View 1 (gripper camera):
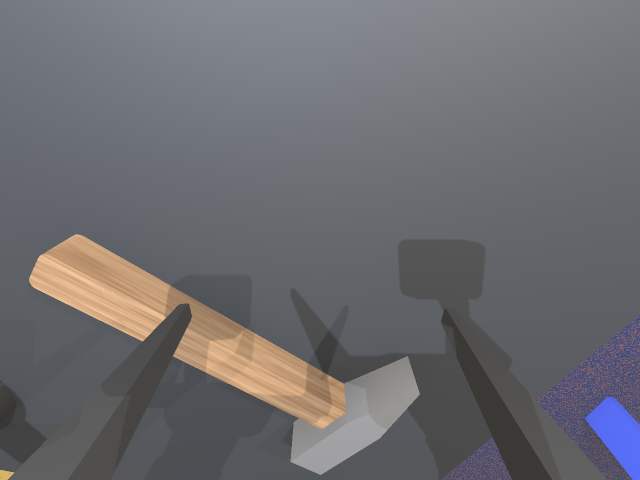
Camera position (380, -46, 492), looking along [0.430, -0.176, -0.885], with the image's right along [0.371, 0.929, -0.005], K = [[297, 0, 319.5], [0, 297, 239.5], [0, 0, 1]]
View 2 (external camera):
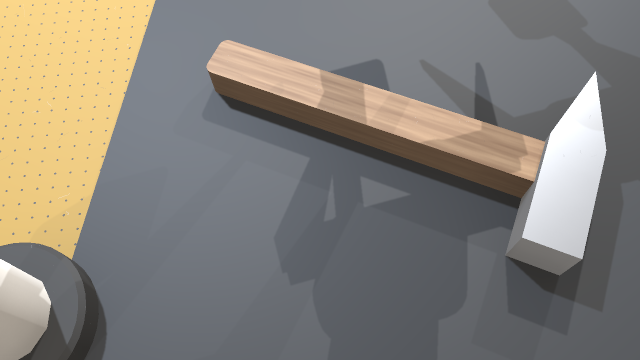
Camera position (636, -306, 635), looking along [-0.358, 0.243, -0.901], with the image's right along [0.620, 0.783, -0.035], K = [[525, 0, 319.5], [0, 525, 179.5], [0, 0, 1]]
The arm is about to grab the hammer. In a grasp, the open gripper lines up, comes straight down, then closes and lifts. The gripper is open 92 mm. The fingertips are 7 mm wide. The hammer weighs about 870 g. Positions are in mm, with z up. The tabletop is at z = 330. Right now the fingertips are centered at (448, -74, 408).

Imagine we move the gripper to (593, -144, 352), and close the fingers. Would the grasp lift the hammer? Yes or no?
No

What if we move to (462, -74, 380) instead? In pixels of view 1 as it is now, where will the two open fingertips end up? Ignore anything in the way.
(231, 291) and (426, 295)

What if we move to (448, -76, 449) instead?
(122, 423) and (495, 429)

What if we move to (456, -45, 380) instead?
(282, 261) and (489, 265)

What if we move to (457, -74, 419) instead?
(192, 349) and (459, 354)

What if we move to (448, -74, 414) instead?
(184, 320) and (448, 325)

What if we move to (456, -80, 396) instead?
(202, 308) and (422, 312)

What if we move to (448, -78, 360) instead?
(221, 248) and (401, 251)

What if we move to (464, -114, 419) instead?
(113, 390) and (356, 394)
